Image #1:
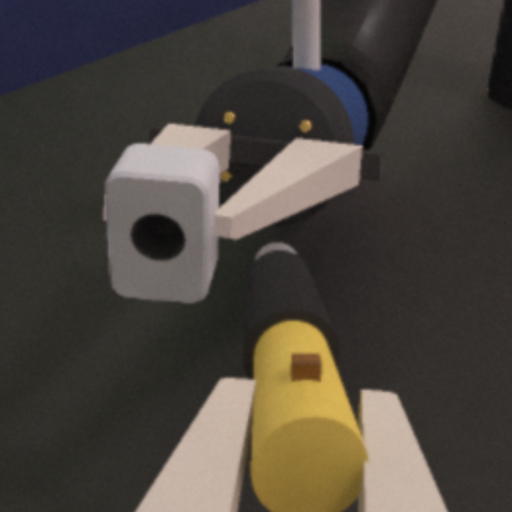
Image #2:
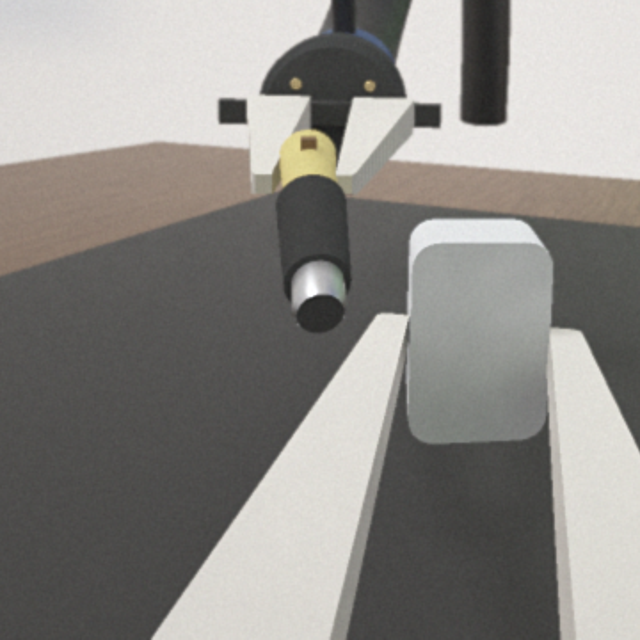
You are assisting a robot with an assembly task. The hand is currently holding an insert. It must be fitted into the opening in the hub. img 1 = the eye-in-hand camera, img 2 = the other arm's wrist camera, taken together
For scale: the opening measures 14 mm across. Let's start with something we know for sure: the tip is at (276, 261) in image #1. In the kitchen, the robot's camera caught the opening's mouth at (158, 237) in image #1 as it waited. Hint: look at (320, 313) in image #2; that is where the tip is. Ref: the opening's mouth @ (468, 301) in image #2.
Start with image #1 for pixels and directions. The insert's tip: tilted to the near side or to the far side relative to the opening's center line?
far side
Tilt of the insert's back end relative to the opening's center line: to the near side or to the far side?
near side
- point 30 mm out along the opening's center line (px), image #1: (128, 304)
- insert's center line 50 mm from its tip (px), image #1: (290, 348)
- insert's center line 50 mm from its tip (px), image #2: (311, 209)
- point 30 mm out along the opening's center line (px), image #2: (456, 258)
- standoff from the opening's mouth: 2.1 mm
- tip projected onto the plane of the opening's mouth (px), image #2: (319, 317)
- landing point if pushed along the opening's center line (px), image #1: (276, 257)
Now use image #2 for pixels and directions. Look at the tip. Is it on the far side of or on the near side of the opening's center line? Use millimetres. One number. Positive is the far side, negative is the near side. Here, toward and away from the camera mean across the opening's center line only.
+1.8
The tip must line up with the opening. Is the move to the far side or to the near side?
near side
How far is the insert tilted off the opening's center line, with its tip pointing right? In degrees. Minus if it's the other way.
+8
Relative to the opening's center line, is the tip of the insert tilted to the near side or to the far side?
far side
